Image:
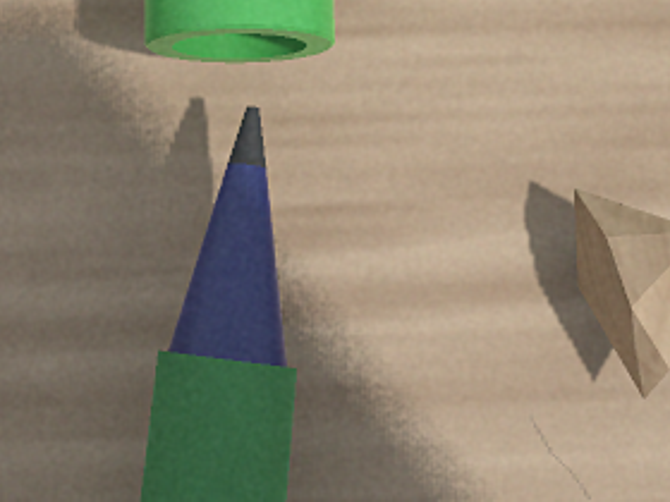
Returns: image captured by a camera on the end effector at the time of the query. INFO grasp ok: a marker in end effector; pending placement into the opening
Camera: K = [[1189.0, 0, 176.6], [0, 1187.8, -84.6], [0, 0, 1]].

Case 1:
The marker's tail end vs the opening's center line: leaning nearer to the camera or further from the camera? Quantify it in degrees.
3 degrees nearer
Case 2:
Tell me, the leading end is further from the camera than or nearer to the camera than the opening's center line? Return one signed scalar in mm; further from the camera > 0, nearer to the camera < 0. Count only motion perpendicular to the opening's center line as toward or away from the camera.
3
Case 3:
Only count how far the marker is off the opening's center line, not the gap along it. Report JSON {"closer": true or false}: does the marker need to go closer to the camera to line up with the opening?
{"closer": true}
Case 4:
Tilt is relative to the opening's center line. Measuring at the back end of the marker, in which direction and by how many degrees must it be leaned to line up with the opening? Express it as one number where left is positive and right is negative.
-7°
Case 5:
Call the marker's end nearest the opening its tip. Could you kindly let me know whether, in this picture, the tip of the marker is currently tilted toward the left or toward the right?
The tip is tilted toward the right.
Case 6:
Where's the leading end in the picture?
(252, 107)
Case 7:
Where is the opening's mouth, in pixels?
(239, 46)
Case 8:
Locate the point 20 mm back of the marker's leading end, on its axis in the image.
(235, 278)
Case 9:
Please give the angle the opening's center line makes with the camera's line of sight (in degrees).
79
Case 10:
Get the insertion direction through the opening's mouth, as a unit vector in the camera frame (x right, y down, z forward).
[0.00, -0.96, 0.29]
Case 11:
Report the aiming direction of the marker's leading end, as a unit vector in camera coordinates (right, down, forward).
[0.12, -0.93, 0.34]
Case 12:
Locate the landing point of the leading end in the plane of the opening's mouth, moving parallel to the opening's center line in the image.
(251, 50)
